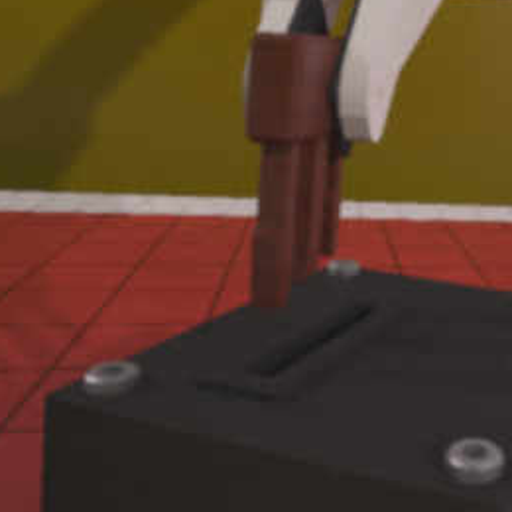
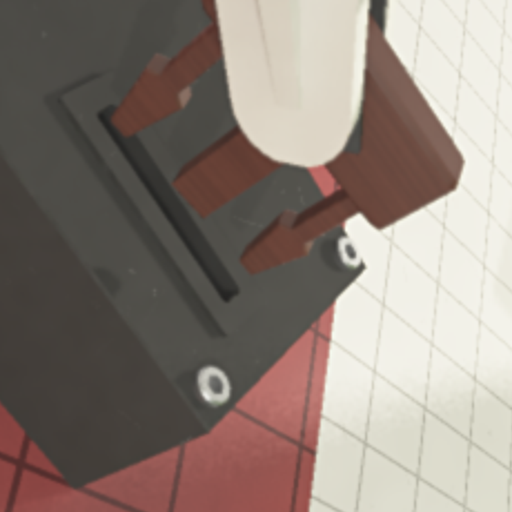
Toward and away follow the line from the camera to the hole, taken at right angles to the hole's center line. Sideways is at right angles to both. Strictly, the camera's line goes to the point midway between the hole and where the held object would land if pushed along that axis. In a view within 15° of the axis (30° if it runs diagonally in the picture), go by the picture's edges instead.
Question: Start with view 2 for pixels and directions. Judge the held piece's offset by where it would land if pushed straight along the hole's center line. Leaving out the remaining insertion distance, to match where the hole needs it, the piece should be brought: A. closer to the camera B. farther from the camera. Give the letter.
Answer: B

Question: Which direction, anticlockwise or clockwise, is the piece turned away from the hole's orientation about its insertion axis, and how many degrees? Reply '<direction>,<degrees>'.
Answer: anticlockwise,15

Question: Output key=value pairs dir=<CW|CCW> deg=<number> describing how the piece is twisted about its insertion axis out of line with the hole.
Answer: dir=CCW deg=15

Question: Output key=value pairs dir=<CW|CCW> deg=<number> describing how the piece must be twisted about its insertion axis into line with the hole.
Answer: dir=CW deg=15

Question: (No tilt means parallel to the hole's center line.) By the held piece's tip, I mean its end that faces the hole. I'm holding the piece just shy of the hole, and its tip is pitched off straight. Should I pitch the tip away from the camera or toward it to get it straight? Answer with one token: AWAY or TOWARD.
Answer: AWAY

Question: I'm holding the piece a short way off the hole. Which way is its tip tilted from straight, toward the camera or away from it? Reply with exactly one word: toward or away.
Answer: toward

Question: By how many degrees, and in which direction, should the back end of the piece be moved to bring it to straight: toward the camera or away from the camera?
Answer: 2°, toward the camera
